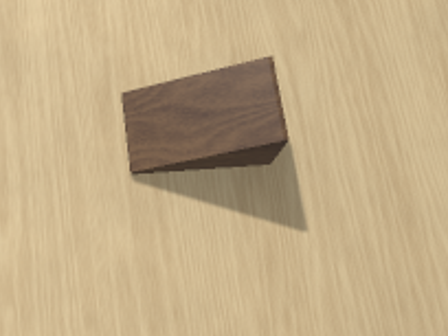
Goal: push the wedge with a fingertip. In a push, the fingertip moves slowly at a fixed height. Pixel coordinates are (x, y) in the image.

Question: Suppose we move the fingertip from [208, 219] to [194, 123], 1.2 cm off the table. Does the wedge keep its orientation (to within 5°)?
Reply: No
